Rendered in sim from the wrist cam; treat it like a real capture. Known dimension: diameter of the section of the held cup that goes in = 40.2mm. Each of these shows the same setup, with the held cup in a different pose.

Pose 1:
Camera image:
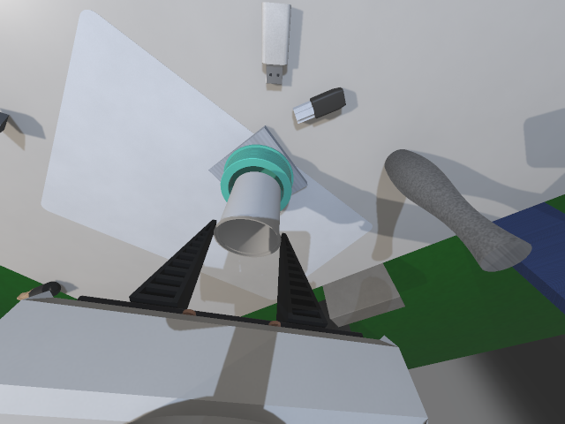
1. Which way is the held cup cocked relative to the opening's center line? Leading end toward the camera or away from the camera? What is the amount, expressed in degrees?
8 deg toward
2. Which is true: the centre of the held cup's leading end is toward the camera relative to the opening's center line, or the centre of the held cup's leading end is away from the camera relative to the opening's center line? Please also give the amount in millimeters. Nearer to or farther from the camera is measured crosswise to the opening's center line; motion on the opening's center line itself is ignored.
7.1 mm toward
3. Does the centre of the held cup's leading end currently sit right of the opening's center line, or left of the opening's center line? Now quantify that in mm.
1.1 mm right

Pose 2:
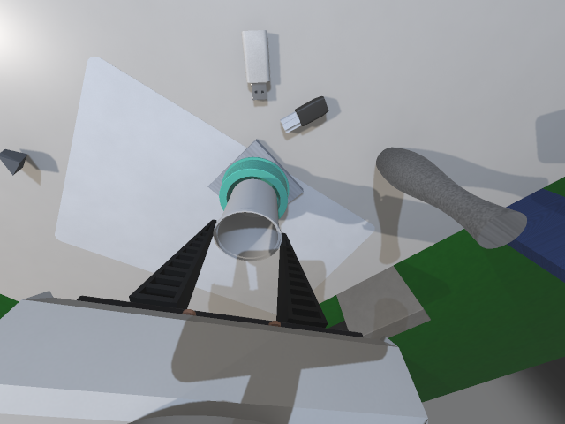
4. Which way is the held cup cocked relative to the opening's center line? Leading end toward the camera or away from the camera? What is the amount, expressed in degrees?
1 deg toward
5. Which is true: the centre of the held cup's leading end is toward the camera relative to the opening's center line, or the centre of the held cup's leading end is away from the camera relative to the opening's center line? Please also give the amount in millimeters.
7.7 mm toward
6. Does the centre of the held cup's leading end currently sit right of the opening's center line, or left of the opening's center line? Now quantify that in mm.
0.4 mm right
